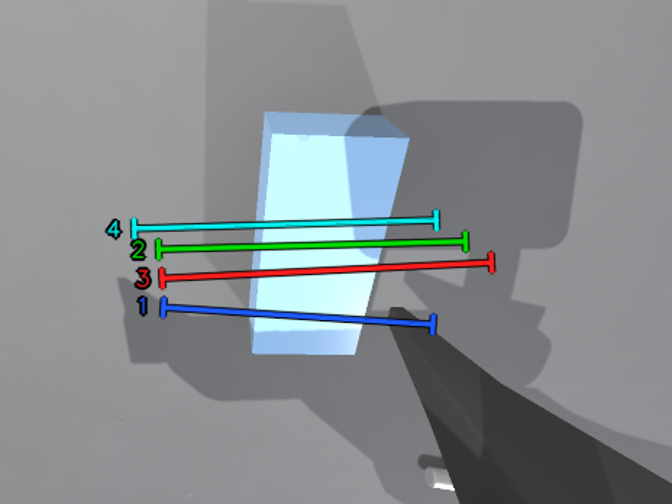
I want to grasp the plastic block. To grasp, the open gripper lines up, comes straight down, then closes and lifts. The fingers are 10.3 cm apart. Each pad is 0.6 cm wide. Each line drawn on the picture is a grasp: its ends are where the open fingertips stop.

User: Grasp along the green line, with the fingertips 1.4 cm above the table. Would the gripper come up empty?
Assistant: No
